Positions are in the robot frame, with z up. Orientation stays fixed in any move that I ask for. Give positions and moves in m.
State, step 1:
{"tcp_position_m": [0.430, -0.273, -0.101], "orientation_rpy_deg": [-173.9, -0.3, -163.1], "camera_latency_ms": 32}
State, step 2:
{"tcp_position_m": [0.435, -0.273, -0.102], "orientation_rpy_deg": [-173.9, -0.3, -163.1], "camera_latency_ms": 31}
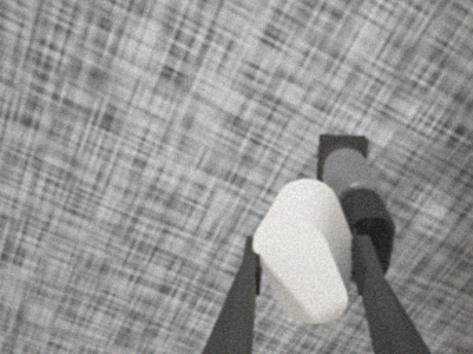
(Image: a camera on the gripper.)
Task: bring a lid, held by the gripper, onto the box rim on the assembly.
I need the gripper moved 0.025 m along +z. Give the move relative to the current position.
[0.000, 0.000, 0.025]
